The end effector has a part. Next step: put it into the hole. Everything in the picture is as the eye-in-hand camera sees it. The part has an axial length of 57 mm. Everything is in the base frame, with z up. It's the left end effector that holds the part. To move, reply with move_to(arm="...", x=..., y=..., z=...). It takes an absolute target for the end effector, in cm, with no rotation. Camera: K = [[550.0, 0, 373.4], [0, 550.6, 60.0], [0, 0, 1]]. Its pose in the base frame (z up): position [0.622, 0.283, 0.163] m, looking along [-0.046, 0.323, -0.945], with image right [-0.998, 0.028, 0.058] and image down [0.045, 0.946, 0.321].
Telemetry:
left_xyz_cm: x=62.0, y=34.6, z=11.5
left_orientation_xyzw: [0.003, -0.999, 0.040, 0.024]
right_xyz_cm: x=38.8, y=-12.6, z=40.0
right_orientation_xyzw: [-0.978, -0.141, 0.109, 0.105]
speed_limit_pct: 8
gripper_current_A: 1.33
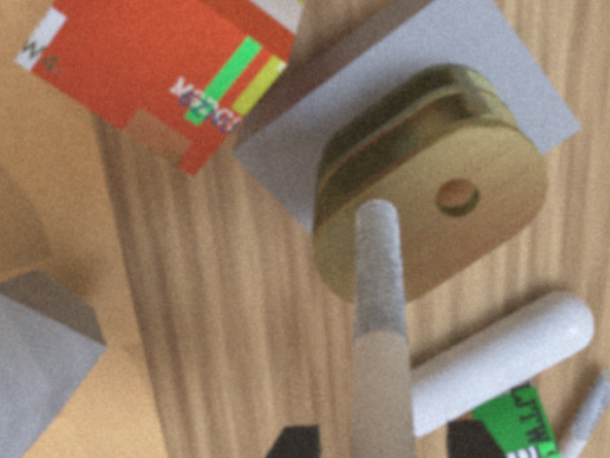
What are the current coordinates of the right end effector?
x=38.8, y=-12.6, z=40.0
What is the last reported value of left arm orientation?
[0.003, -0.999, 0.040, 0.024]
